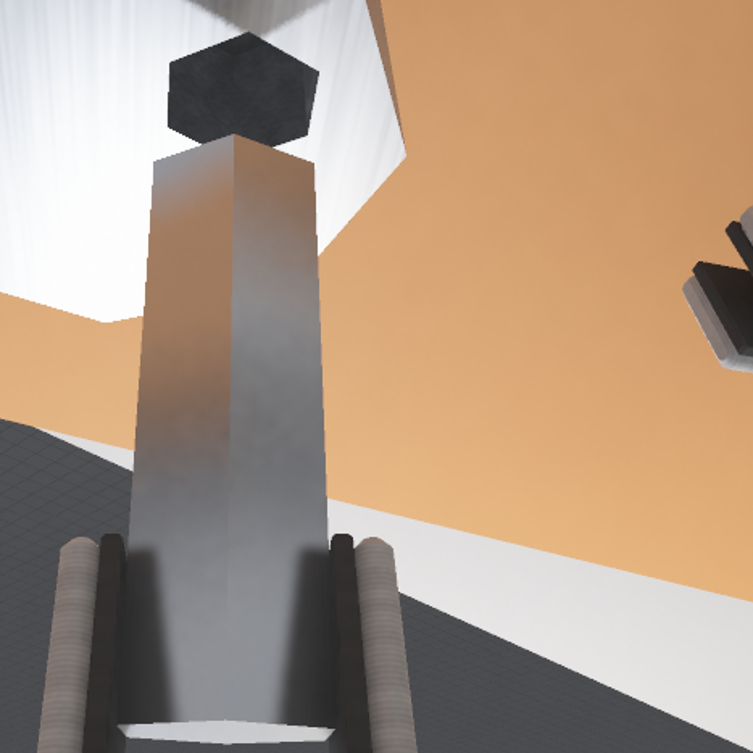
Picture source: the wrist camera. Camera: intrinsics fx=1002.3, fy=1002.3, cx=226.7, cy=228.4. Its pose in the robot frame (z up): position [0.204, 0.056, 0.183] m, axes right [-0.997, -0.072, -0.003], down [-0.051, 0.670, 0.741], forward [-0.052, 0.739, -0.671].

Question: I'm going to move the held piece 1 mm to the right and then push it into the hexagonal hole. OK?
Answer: Not yet. Swing the held piece's back end 10.5 deg nearer to the camera, pivoting on its tip. Turn it 4.5 deg clockwise, as seen from its back end. Then make that move, and slide it straight in.
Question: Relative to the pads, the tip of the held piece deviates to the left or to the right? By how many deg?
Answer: Right, 0.9 deg
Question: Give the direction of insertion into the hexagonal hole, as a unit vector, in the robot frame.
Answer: [0.00, 0.00, -1.00]
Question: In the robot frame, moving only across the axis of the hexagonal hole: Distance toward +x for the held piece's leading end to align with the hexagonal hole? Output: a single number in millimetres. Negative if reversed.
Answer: -1
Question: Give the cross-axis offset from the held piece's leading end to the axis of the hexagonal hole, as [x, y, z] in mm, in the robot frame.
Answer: [-1.2, 0.0, 0.0]
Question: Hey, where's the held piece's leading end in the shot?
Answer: [233, 187]
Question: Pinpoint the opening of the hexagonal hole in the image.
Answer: [241, 100]
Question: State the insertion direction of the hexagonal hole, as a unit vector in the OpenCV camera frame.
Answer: [0.00, -0.74, 0.67]
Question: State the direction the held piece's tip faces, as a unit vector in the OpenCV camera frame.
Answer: [0.02, -0.85, 0.53]
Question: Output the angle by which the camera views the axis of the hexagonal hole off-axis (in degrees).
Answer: 40.5 deg
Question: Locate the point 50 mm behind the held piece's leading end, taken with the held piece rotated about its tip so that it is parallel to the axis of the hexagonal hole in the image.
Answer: [234, 513]
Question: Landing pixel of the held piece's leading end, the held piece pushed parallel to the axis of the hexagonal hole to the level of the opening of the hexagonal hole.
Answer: [233, 99]
